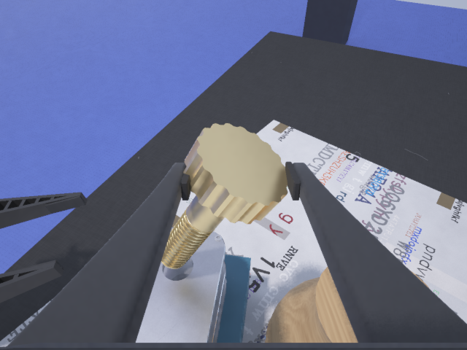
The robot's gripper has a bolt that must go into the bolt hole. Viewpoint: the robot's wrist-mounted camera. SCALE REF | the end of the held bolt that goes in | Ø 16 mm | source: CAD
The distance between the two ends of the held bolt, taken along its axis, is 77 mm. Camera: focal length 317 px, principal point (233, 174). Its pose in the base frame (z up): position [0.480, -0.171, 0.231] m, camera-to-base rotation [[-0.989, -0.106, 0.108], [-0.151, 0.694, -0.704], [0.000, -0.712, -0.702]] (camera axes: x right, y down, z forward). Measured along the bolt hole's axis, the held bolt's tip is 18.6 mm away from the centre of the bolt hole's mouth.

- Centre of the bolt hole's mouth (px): (177, 266)
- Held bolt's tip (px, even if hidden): (172, 255)
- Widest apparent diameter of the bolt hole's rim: 32 px
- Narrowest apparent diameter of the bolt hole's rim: 27 px
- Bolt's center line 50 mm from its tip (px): (214, 201)
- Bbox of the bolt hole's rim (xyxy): [162, 252, 193, 280]
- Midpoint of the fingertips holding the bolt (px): (239, 169)
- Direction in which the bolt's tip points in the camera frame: [-0.47, 0.61, 0.64]
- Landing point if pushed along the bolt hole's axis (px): (177, 272)
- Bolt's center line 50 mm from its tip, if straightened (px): (156, 189)
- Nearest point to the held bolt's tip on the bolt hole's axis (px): (173, 248)
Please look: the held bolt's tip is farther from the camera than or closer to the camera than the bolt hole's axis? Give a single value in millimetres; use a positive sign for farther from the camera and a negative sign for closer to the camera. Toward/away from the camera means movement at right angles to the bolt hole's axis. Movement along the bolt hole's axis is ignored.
-4
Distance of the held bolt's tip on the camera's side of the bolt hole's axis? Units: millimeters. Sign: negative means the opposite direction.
4
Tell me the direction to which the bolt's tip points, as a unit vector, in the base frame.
[0.47, 0.04, -0.88]
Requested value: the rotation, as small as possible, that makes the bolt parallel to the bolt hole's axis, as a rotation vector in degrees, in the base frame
[-2, 28, 0]
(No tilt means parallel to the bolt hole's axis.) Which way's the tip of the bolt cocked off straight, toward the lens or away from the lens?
Away
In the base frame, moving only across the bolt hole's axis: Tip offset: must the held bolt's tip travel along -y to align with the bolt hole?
Yes
